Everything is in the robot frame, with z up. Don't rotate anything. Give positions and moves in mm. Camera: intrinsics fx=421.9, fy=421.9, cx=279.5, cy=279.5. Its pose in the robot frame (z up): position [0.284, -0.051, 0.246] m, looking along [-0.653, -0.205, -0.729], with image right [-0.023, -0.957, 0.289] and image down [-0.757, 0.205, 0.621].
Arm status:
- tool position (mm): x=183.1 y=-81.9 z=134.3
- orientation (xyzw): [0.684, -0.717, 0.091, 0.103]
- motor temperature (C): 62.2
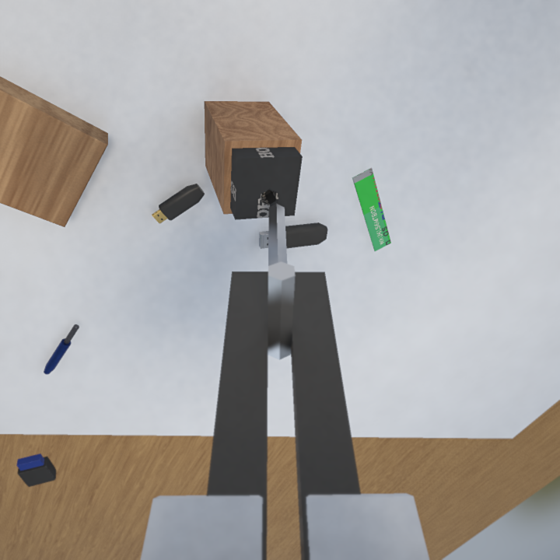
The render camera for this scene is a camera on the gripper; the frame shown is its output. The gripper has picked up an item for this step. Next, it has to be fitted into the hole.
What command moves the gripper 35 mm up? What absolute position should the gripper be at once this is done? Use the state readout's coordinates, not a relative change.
x=183.1 y=-81.9 z=169.3
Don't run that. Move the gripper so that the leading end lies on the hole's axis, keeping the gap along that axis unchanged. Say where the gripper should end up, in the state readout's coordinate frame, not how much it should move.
x=183.0 y=-81.9 z=134.3
